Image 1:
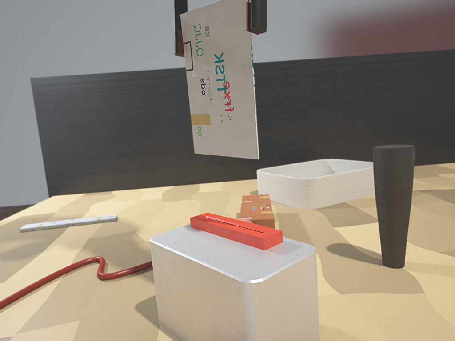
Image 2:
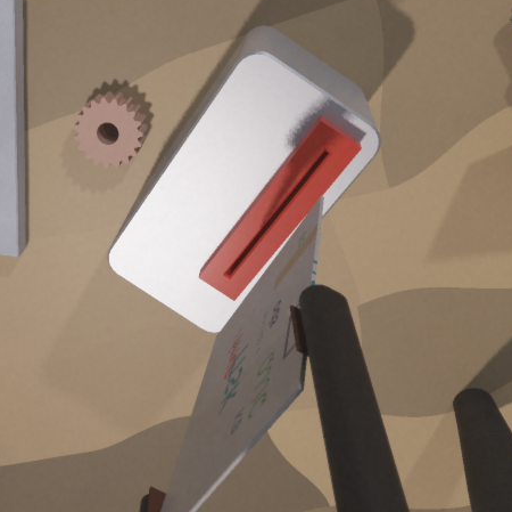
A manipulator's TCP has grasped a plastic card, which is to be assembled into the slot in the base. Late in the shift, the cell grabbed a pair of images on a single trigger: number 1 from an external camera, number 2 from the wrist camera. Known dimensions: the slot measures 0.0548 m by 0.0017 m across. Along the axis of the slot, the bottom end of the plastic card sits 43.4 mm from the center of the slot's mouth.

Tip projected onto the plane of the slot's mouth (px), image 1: (229, 224)
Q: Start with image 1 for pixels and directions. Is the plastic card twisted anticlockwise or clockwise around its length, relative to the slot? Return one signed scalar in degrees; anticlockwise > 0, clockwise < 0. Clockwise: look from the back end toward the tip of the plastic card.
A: +4
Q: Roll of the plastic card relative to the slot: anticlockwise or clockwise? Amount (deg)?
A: Anticlockwise, 4°
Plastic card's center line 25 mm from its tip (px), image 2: (255, 315)
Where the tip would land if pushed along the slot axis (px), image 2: (270, 213)
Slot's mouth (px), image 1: (231, 223)
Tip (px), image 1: (224, 155)
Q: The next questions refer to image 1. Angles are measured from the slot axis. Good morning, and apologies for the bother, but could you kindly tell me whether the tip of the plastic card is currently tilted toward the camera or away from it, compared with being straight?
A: Away
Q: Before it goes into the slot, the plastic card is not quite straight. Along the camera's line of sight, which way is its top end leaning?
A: Toward the camera
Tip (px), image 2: (266, 271)
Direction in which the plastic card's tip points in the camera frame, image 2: [0.29, -0.43, 0.86]
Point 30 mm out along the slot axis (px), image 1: (228, 177)
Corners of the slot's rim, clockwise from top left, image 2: (323, 152), (328, 155), (230, 275), (226, 273)
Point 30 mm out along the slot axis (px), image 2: (272, 255)
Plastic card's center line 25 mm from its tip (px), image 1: (220, 114)
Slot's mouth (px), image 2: (274, 217)
